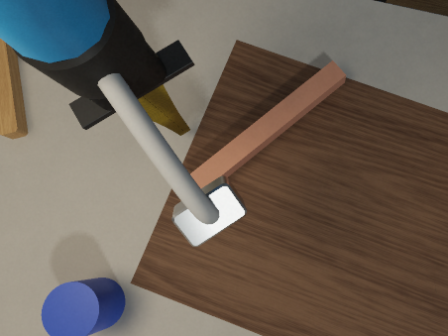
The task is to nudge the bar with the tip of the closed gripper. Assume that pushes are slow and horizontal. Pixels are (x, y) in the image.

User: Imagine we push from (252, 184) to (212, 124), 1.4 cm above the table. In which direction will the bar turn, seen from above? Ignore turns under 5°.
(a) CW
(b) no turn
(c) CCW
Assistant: a
